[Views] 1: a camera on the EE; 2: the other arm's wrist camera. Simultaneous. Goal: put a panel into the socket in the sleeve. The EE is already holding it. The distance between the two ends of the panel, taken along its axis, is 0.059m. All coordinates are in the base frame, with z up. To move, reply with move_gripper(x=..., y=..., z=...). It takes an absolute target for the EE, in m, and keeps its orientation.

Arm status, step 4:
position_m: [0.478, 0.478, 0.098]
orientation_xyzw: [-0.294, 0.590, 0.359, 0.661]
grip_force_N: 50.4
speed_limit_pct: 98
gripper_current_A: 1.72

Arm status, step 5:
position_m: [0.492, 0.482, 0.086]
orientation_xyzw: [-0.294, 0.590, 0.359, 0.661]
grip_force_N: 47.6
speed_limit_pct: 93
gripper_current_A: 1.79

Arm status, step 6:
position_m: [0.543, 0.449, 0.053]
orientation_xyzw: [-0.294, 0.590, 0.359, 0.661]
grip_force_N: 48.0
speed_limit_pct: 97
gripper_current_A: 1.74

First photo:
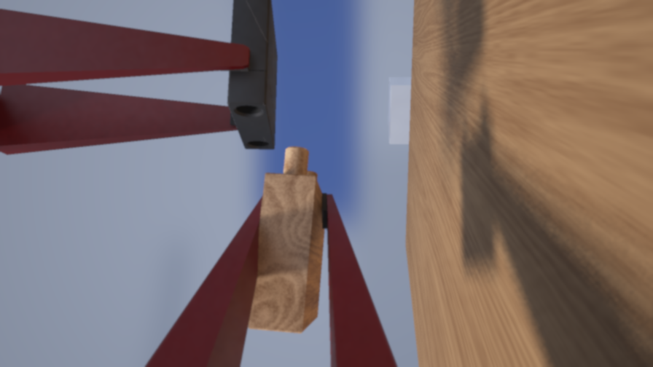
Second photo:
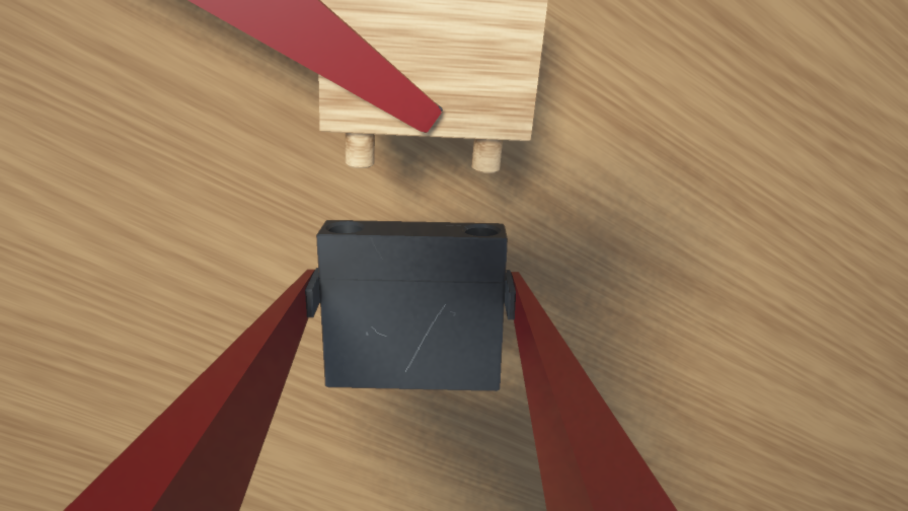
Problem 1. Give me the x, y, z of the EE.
[0.543, 0.449, 0.053]

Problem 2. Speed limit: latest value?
97%
